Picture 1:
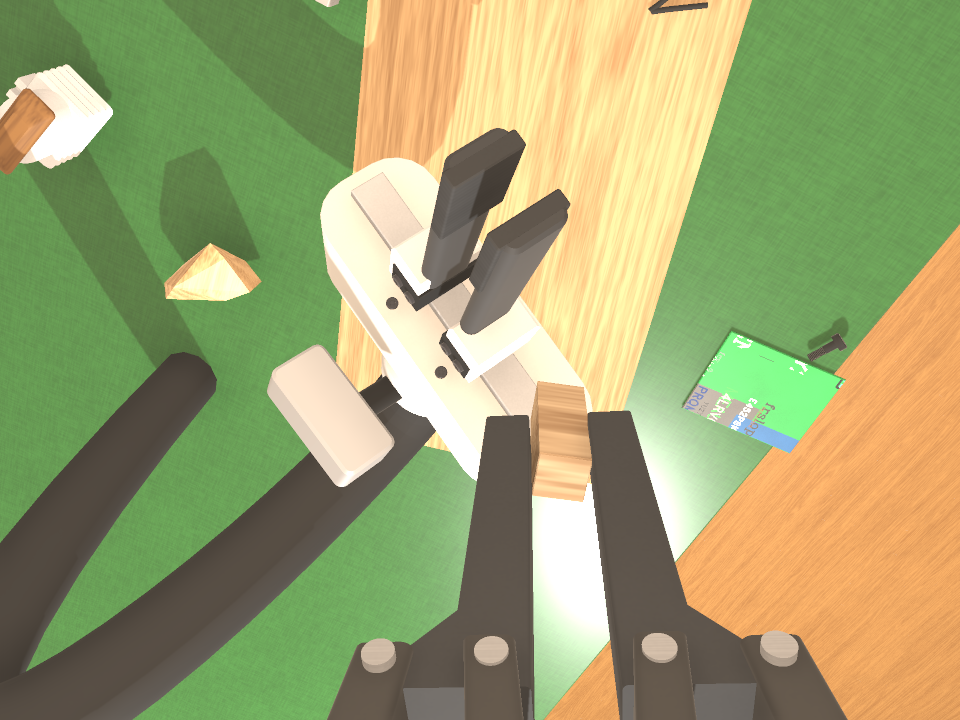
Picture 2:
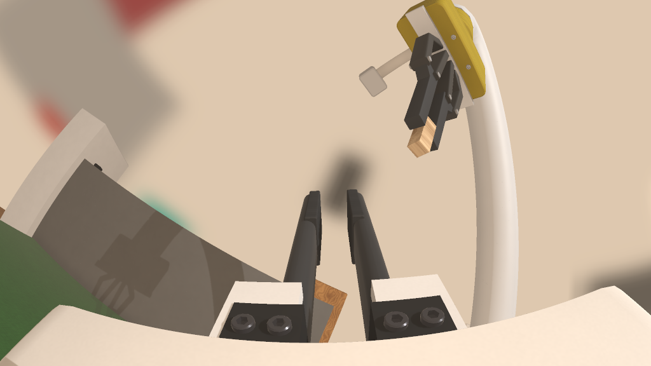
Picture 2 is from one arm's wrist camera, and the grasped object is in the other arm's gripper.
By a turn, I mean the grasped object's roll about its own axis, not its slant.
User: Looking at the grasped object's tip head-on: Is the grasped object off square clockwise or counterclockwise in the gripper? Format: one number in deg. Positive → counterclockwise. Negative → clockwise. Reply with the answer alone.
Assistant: 11.7

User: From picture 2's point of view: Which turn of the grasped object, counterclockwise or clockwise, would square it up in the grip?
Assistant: Clockwise

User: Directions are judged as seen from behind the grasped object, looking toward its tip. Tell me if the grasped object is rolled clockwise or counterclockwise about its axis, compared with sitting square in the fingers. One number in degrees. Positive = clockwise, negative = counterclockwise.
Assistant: 11.7
